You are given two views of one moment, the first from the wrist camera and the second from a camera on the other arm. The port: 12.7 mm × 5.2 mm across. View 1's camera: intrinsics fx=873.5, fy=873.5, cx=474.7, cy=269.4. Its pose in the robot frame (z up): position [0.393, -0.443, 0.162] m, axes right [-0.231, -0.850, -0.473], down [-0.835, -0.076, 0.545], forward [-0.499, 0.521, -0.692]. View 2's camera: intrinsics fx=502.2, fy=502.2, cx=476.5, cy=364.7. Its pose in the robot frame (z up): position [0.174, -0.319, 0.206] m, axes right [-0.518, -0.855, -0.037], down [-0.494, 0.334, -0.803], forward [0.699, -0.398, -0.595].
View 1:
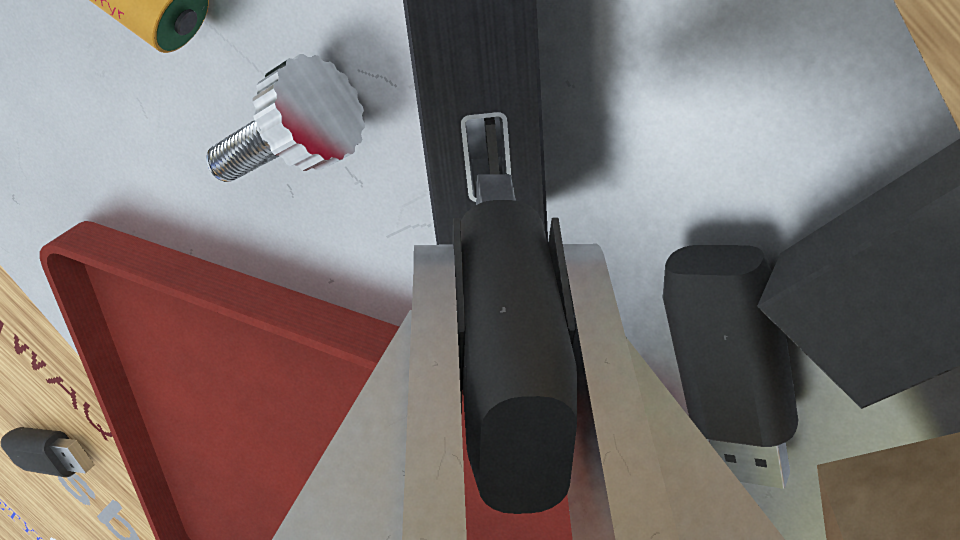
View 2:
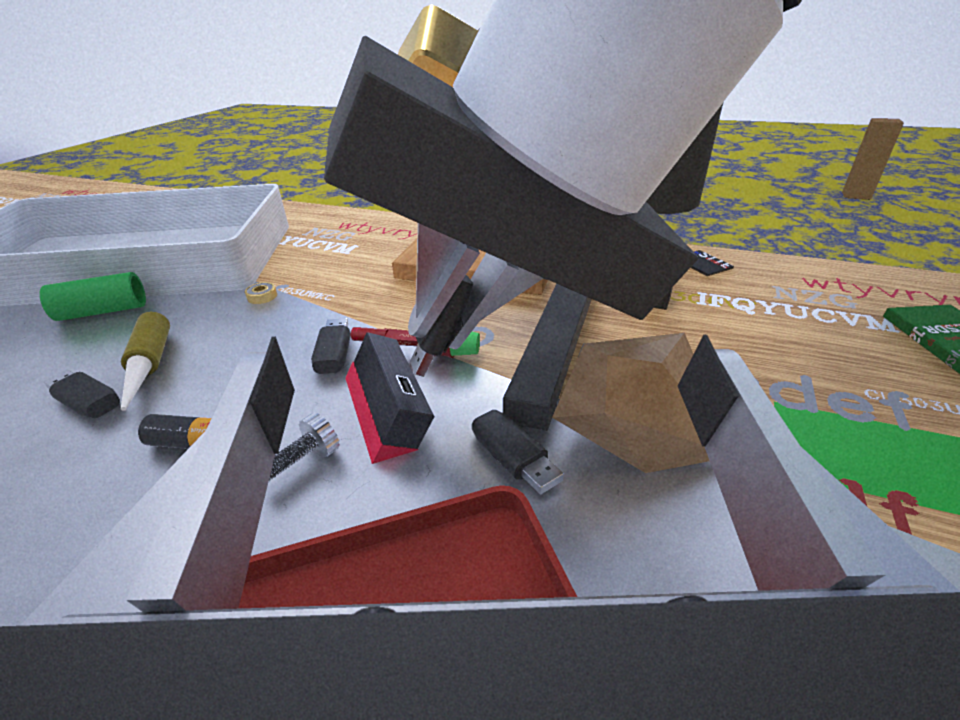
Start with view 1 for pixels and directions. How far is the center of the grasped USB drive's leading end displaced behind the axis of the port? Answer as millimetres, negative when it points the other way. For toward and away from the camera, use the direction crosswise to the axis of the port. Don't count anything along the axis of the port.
+2.7

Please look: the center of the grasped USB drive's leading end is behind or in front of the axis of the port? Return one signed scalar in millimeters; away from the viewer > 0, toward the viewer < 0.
+2.7

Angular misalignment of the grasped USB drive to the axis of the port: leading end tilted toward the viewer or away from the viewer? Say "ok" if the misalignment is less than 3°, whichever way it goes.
ok

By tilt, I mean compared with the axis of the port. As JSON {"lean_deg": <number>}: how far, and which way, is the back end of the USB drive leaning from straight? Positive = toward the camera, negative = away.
{"lean_deg": 2}

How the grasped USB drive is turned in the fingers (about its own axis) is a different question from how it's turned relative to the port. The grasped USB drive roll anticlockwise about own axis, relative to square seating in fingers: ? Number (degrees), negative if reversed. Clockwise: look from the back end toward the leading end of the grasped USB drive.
0

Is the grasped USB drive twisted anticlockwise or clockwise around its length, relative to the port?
clockwise

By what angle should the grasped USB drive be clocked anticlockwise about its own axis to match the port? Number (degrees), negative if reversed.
+7

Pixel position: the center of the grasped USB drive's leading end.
(492, 213)

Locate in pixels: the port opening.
(487, 158)

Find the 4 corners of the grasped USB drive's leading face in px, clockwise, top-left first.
(476, 173), (511, 173), (507, 251), (474, 251)

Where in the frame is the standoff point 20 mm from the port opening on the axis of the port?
(496, 234)

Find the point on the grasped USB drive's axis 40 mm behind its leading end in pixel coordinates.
(520, 416)

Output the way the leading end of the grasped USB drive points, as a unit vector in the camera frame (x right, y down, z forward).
[-0.05, -0.54, 0.84]

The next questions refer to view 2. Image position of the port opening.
(405, 385)

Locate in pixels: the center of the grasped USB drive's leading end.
(416, 369)

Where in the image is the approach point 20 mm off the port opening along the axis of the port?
(423, 348)

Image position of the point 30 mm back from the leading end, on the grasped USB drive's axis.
(445, 309)

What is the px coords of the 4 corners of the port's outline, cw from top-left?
(396, 376), (407, 378), (414, 394), (404, 392)

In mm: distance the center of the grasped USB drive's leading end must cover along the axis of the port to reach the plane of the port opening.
10.5 mm

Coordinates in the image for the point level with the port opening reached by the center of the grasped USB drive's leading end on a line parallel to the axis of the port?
(407, 388)

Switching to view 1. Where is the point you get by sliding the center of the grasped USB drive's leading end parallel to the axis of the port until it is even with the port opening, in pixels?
(487, 175)
